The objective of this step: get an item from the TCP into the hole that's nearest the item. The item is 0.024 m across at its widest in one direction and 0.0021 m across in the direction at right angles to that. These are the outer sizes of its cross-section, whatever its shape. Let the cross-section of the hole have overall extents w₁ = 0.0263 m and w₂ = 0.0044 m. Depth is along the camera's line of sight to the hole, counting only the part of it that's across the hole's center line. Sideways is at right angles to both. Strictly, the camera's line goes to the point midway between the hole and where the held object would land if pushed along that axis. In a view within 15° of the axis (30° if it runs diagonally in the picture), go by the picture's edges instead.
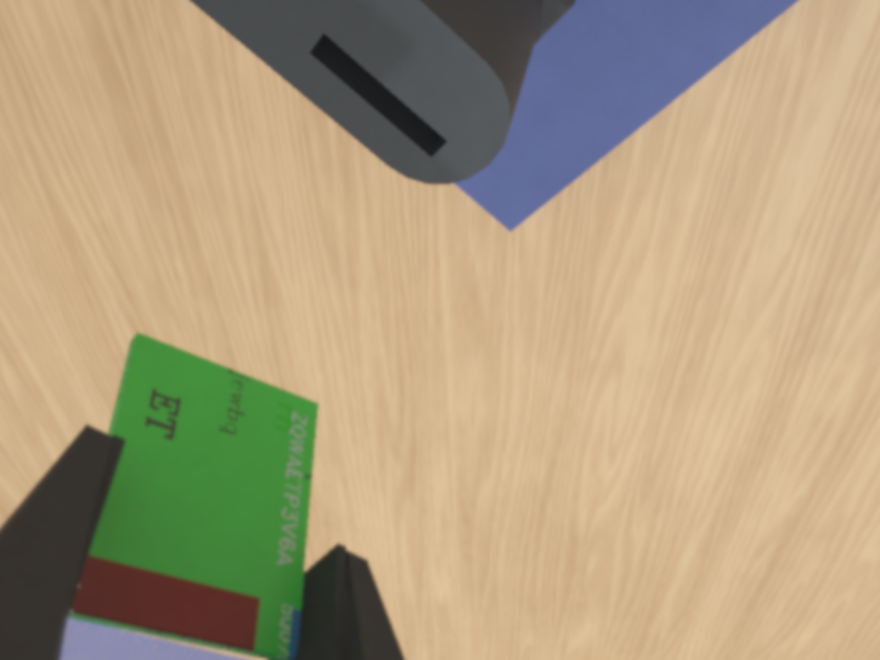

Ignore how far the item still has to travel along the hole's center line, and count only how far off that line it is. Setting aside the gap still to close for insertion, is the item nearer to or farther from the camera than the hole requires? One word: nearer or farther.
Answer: farther
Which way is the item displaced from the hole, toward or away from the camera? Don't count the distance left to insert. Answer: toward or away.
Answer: away
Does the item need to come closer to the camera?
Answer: Yes.
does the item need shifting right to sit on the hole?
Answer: yes
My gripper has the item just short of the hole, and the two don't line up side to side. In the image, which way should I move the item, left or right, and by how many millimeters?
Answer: Right, 0.8 mm
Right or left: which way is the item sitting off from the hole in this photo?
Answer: left
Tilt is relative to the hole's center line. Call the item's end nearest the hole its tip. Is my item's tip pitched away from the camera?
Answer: No.
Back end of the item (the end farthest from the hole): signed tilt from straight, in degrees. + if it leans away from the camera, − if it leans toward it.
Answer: 3°
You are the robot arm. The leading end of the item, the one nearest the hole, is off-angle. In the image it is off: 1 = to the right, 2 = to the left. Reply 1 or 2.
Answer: 2
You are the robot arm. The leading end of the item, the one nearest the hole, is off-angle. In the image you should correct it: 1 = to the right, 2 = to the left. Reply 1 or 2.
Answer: 1
